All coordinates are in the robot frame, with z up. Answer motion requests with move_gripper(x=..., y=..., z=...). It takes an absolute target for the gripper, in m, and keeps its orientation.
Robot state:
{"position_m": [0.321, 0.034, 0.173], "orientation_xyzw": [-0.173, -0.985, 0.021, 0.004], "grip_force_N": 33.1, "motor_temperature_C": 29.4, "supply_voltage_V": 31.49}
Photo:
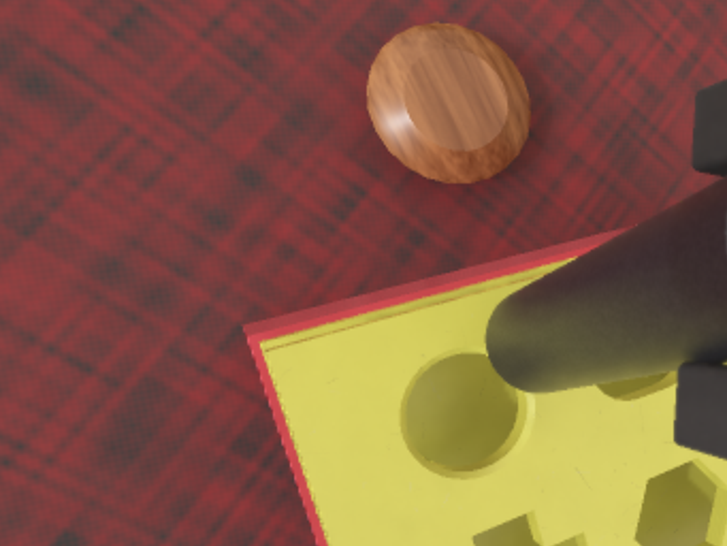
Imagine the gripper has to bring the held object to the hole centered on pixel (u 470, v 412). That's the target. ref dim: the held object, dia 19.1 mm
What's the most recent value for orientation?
[-0.173, -0.985, 0.021, 0.004]

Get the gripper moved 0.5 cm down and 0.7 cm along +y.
move_gripper(x=0.321, y=0.041, z=0.168)
